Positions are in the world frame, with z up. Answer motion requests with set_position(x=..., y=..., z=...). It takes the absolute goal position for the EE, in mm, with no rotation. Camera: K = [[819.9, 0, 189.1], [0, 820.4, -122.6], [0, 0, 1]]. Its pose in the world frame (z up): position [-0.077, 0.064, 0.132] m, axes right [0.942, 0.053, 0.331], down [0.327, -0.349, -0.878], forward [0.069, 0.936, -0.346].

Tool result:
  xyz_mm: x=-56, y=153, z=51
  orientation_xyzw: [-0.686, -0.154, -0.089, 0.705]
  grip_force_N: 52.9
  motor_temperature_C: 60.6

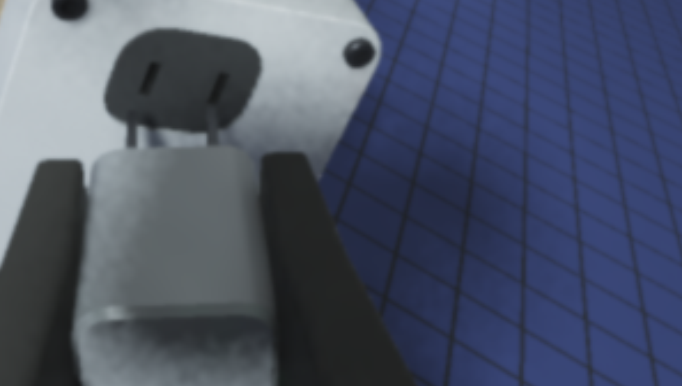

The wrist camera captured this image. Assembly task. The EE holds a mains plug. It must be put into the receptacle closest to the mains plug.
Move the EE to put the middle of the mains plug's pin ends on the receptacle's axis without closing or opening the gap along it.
set_position(x=-53, y=154, z=53)

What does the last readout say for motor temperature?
60.6 C
